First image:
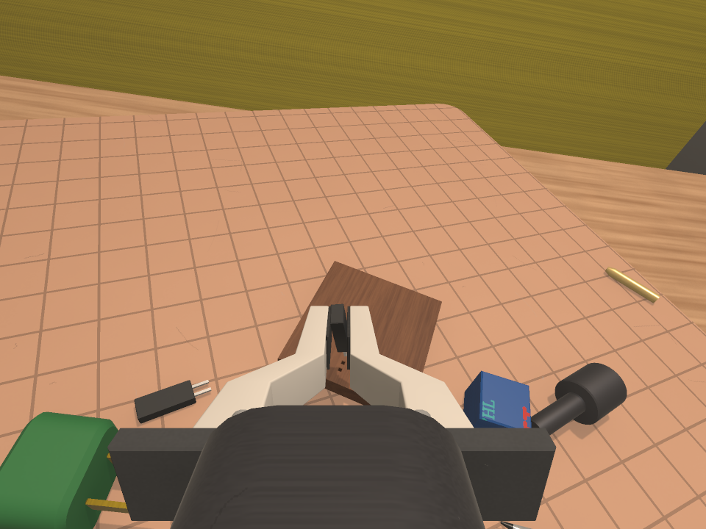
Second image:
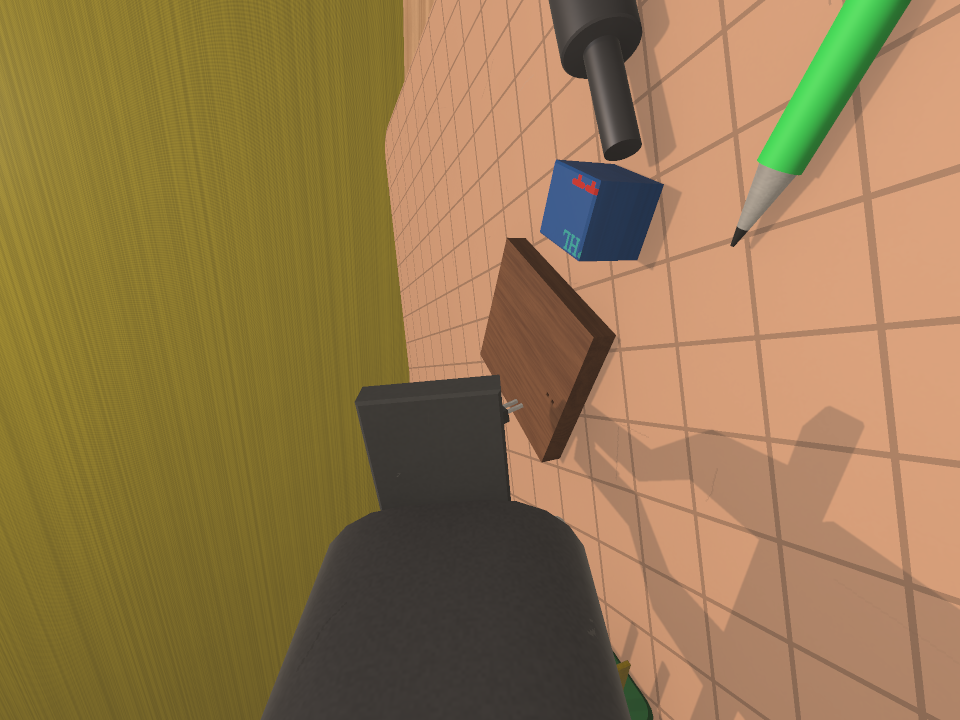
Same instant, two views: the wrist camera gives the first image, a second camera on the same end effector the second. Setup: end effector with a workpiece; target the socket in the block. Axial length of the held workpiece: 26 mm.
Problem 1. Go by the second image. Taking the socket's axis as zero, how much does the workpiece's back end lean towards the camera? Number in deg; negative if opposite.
-6
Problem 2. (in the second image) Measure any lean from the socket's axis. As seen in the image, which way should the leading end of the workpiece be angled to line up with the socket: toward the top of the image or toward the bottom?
bottom
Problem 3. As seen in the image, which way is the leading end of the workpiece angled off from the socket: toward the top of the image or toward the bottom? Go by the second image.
top
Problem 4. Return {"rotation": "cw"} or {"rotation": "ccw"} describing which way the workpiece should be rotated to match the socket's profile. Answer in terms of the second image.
{"rotation": "cw"}
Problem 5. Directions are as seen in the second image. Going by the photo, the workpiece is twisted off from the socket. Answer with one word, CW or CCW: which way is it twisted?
CCW
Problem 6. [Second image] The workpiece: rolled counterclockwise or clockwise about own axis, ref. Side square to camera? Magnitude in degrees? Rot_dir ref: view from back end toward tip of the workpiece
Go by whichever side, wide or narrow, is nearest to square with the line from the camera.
Unclear from this view: probably between 48° clockwise and 14° clockwise. I'd look again from closer, or from another side.
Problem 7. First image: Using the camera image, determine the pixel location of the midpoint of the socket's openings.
(341, 366)
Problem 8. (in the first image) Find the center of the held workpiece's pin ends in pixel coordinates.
(345, 351)
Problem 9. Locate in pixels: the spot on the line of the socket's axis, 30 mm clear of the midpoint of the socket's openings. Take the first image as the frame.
(352, 324)
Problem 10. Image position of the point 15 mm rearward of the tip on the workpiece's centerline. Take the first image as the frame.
(340, 330)
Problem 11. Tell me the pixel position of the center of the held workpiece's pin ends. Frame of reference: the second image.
(519, 403)
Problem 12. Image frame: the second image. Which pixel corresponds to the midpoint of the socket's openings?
(549, 398)
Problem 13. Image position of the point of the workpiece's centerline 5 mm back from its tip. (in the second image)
(506, 408)
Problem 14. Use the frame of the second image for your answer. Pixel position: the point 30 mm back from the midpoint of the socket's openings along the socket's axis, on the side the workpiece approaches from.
(467, 411)
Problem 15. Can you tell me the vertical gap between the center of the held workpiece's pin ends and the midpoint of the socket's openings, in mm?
11.5
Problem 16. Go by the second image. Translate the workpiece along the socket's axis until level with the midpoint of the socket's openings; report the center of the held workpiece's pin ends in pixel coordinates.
(549, 398)
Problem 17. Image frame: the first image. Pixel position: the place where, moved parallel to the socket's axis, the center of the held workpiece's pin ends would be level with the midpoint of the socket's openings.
(341, 365)
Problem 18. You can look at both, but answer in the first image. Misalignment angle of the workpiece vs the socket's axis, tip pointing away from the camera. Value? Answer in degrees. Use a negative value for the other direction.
5
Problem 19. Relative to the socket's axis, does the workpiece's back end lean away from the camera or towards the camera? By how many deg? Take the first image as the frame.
5° towards
